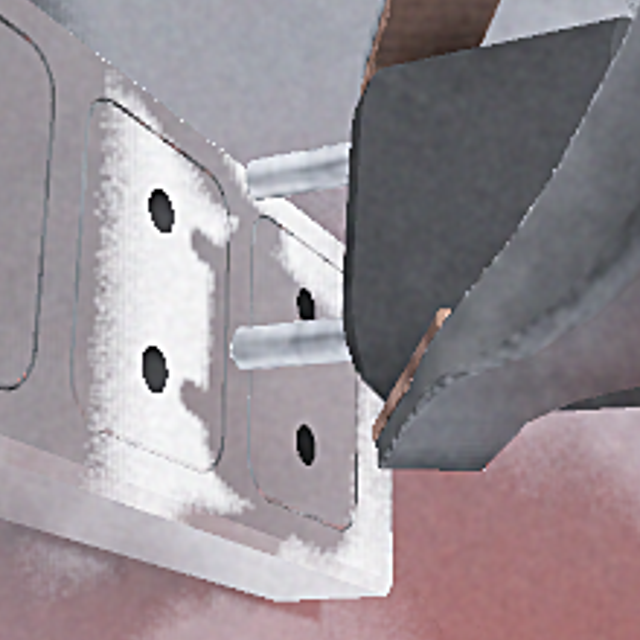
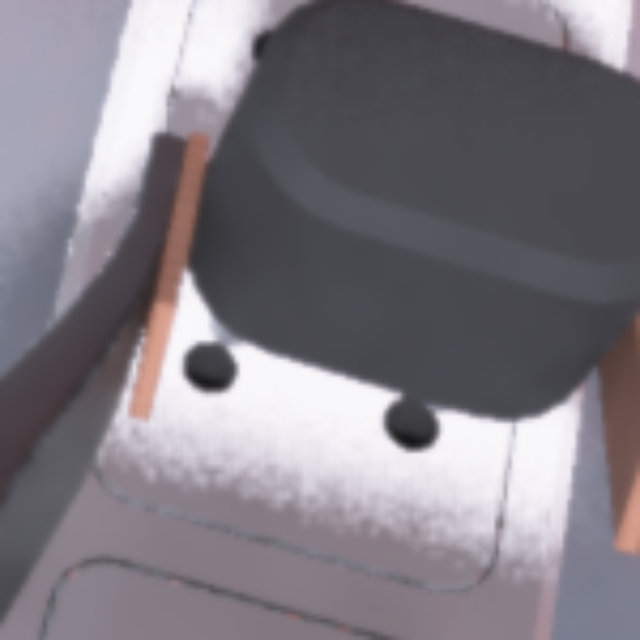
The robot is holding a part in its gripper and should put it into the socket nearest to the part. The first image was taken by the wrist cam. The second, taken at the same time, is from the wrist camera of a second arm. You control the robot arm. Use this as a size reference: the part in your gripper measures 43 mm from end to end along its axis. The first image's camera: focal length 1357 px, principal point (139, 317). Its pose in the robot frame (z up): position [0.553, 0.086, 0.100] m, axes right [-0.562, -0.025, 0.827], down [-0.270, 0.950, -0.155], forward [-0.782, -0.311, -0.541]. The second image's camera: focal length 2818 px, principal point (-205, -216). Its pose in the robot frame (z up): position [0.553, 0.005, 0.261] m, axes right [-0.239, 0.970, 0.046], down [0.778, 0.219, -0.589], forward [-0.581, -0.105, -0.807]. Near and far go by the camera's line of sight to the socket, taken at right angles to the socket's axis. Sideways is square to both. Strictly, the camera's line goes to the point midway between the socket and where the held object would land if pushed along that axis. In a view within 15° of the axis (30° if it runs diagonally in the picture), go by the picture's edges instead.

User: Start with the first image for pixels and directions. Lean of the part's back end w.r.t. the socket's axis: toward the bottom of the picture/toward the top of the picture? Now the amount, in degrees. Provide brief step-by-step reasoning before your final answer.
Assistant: Tip at (245, 263)
20 mm back along its center line: (422, 239)
If it were straight, that would be at (423, 227)
The difference has a component of 11.4 px toward the bottom of the picture
At about 10.24 px/mm, that's 11.4 / 10.24 = 1.1 mm
Its back end leans asin(1.1 / 20) = 3° that way, so its tip points toward the top of the picture
Final answer: 3° down
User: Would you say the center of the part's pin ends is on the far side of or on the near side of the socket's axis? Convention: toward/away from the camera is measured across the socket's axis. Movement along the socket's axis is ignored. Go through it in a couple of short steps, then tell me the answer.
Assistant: The first image: tip at (245, 263), socket at (158, 288)
The second image: tip at (334, 360), socket at (310, 396)
Let g be the gap along the axis, d the offset away from the first image's camera, and s the offset downward in the first image
s ≈ -0.8 mm
In the first image it looks 9.5 mm out along the axis: 0.85 g + 0.53 d = 9.5
In the second image it looks 0.6 mm across the axis (right is positive): -0.61 d + 0.79 s = 0.6
Solving: g = 12.4 mm, d = -2.0 mm
Final answer: Near side
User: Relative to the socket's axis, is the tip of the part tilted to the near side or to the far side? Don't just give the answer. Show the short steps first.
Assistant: Tip at (245, 263)
20 mm back along its center line: (422, 239)
If it were straight, that would be at (423, 227)
The difference has a component of 2.0 px to the near side
At about 3.67 px/mm, that's 2.0 / 3.67 = 0.5 mm
Its back end leans asin(0.5 / 20) = 1° that way, so its tip points to the far side
Final answer: Far side
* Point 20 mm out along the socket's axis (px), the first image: (318, 256)
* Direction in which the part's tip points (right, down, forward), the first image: [-0.82, 0.10, 0.56]
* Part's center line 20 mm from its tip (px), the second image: (398, 262)
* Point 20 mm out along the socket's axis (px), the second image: (354, 300)
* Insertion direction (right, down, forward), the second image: [-0.05, 0.59, 0.81]
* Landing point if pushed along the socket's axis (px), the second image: (307, 417)
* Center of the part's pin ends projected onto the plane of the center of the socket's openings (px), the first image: (147, 283)
